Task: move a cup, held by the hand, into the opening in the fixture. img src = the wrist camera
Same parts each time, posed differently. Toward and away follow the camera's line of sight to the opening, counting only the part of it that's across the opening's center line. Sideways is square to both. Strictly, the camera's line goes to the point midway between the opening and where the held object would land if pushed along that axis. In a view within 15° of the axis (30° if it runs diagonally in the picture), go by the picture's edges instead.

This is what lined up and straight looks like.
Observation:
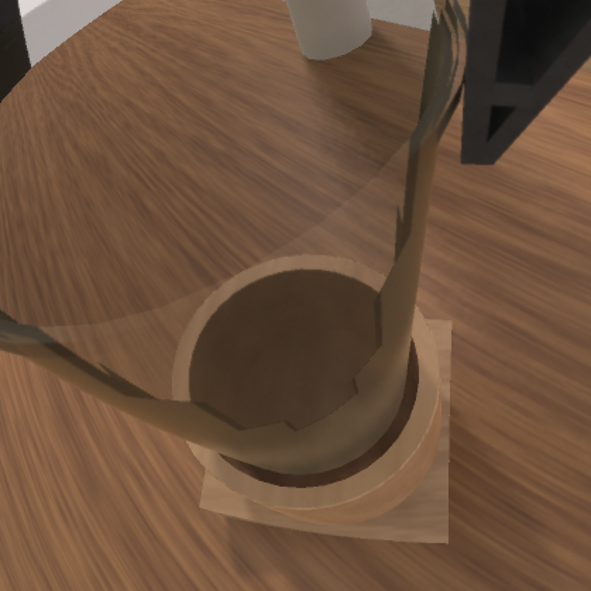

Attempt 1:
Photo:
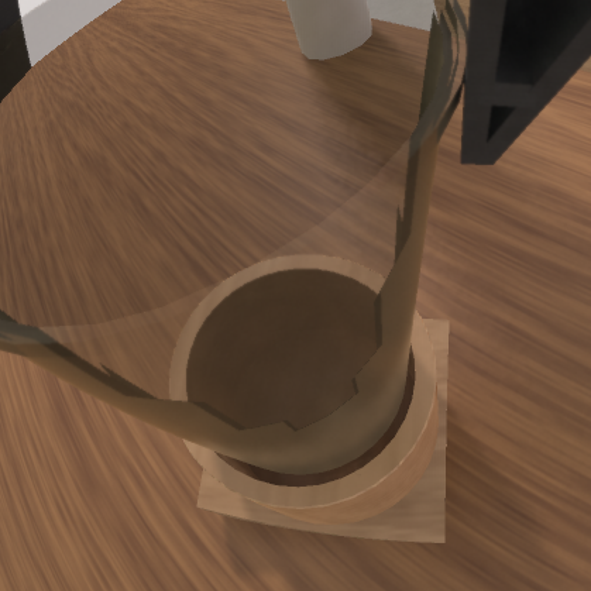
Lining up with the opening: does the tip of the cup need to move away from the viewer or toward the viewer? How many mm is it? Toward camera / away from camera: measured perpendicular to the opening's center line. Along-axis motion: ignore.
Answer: Away, 0.6 mm
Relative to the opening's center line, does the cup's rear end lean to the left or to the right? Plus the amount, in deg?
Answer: 0.0°
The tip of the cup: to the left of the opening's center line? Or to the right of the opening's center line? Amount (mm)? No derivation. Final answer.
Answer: Right, 0.7 mm
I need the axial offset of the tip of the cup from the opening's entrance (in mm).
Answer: 0.2 mm

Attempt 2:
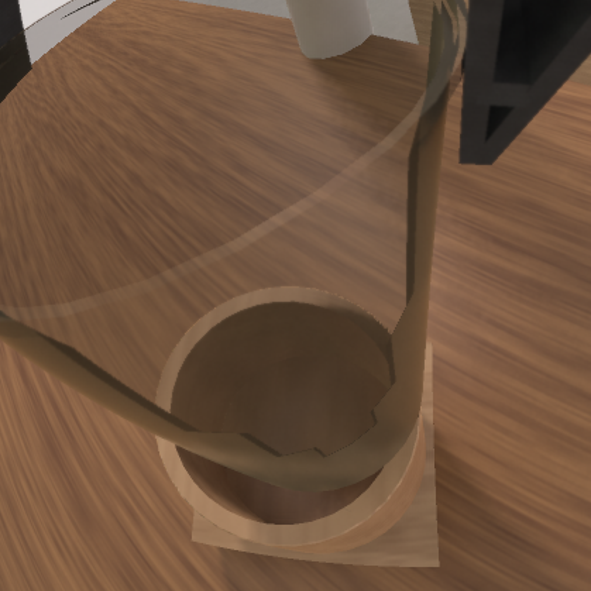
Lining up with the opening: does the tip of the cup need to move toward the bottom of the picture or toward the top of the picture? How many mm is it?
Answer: Down, 5.6 mm
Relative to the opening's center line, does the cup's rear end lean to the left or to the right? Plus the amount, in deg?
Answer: Left, 2.9°
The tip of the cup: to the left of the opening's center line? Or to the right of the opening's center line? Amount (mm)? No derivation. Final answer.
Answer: Right, 8.3 mm
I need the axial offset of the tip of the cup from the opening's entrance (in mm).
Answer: 3.2 mm

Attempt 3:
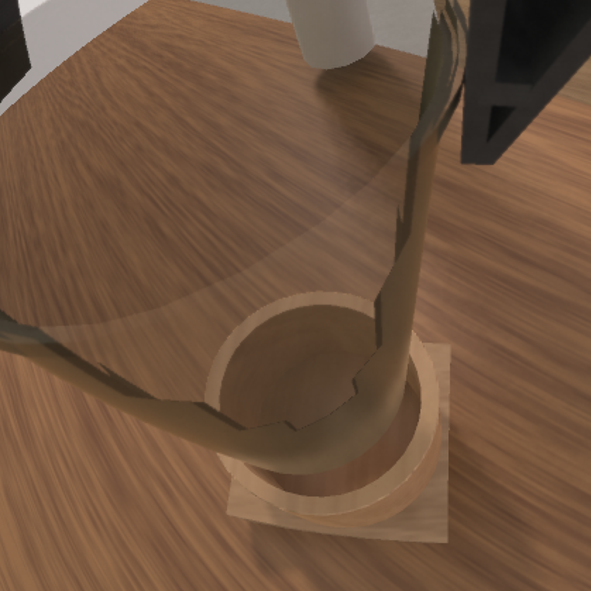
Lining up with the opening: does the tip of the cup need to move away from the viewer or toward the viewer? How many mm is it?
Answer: Away, 1.2 mm
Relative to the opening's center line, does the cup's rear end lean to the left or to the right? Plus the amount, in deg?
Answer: Right, 0.3°
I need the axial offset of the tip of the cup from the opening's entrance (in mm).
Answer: 21.4 mm

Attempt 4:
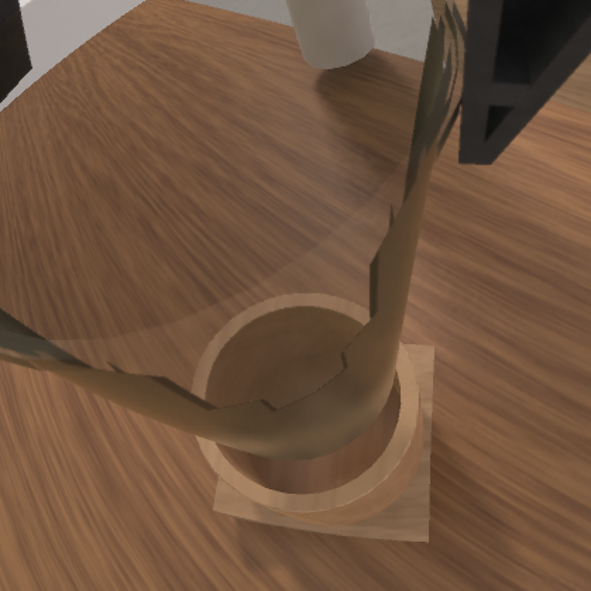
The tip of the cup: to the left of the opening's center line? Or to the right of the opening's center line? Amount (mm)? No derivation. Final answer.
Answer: Right, 3.7 mm
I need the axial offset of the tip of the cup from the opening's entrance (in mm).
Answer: 23.7 mm

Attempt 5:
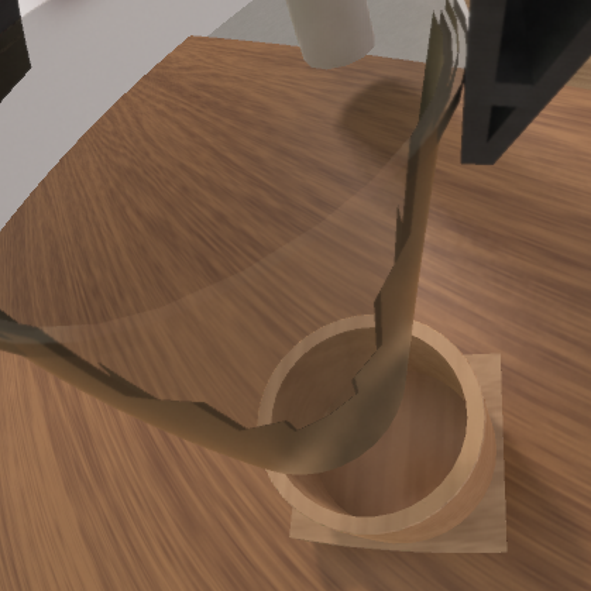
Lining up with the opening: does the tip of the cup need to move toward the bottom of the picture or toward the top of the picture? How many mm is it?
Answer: Down, 1.8 mm
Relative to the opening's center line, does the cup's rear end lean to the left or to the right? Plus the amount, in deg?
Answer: Right, 9.4°
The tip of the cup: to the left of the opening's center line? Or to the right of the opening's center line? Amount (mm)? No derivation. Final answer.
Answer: Left, 7.8 mm
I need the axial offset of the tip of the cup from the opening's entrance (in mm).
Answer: 29.4 mm

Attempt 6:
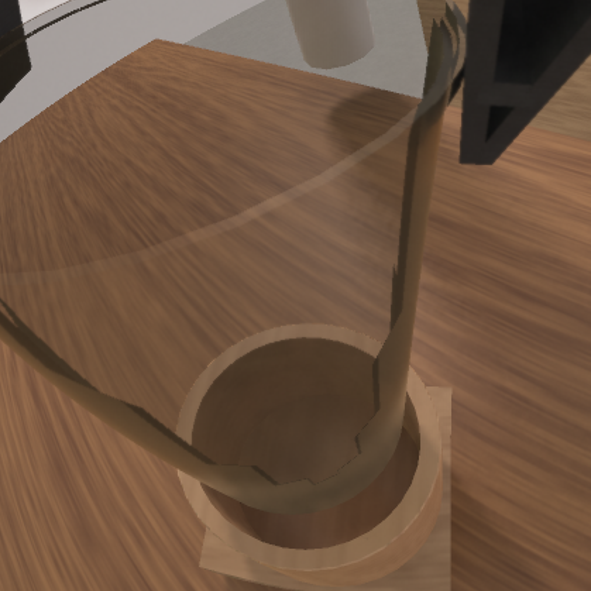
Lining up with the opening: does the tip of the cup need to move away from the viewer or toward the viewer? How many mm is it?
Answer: Toward, 2.5 mm
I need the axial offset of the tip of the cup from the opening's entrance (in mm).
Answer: 10.4 mm

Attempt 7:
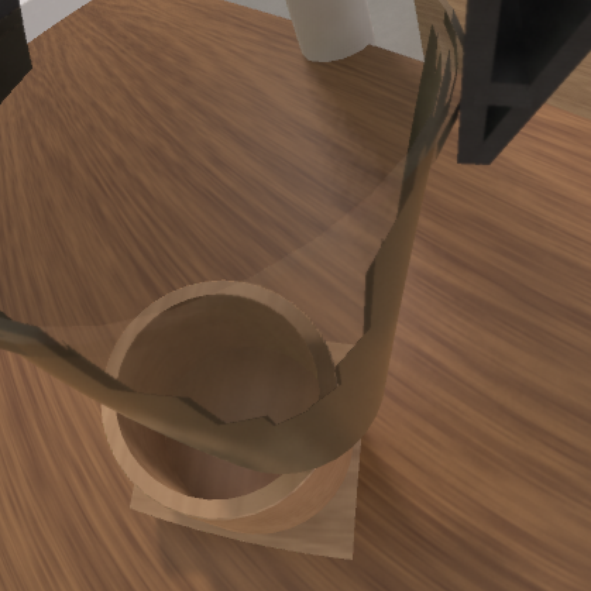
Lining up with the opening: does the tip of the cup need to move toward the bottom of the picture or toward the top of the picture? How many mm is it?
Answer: Down, 6.5 mm
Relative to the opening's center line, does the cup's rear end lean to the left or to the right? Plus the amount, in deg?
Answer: Left, 0.2°
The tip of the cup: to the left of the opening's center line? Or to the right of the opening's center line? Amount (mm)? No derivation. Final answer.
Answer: Right, 19.7 mm
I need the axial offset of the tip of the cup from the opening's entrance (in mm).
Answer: 9.2 mm
